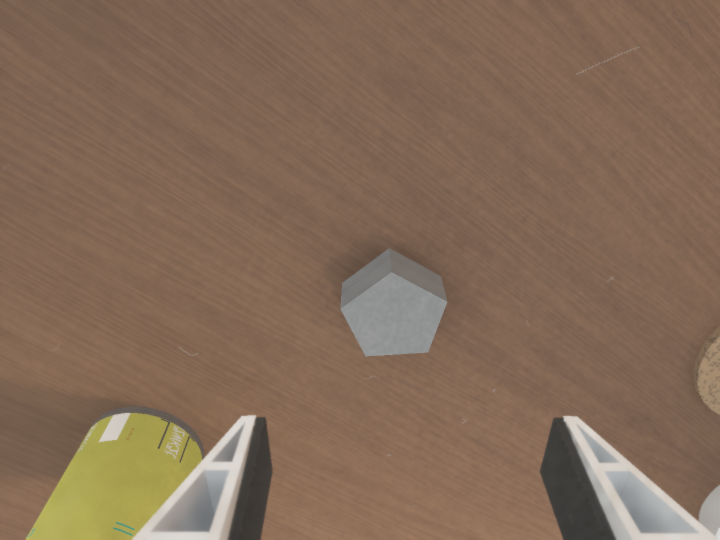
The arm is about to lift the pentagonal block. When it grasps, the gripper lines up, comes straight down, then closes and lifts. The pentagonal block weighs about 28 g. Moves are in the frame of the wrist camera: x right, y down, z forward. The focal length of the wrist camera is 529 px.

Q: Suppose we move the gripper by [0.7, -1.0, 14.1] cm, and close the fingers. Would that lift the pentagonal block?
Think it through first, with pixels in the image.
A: Open fingertips: [334, 328] and [459, 328]
Their height above the table: 0.5 cm
Way in: clear.
The fingers overlap it by 1.6 cm from their tips.
Width at the pads: 3.5 cm
Once gripped, the pads press on it about 20° from head-on.
Weight: about 28 g
Center of mass: [393, 305], 1.7 cm horizontally from the middle of where it's gripped
The pads can hold that.
Answer: Yes.

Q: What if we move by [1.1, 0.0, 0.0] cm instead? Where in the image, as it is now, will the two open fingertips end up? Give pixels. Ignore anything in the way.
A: [317, 444] and [593, 444]

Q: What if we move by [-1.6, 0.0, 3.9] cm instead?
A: [237, 400] and [443, 400]

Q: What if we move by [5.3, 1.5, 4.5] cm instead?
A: [466, 443] and [666, 443]

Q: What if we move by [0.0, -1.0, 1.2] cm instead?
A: [278, 385] and [527, 385]
